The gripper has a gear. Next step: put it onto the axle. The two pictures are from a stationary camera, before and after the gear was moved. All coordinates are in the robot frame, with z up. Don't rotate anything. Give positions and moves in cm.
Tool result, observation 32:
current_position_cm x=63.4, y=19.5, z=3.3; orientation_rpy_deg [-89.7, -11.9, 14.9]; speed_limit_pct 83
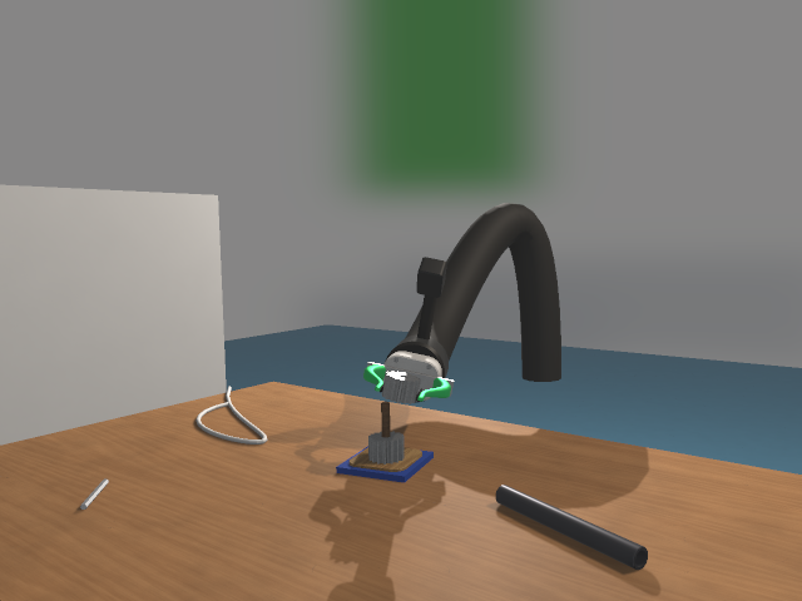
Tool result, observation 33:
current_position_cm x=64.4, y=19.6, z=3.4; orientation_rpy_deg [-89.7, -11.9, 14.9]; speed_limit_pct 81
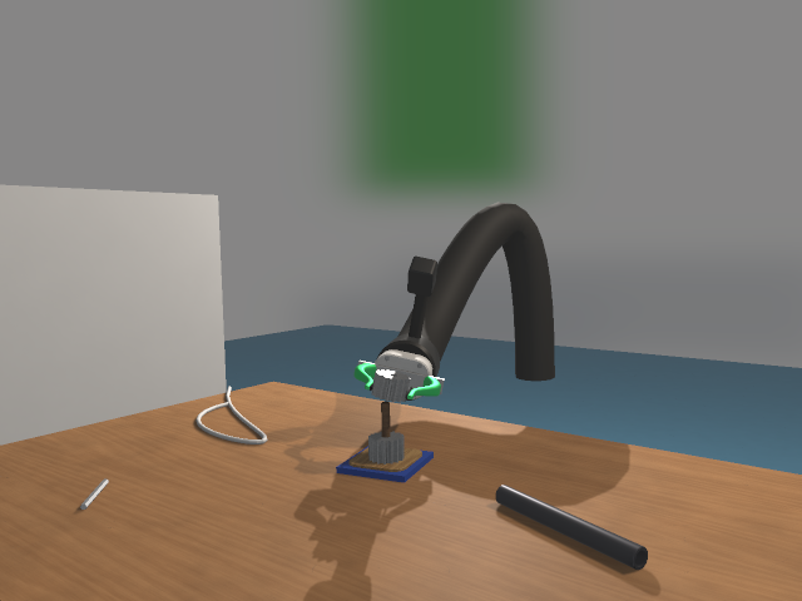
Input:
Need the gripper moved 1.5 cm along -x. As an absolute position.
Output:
x=62.9, y=19.6, z=3.4
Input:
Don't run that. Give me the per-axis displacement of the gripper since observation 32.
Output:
x=1.0, y=0.1, z=0.1
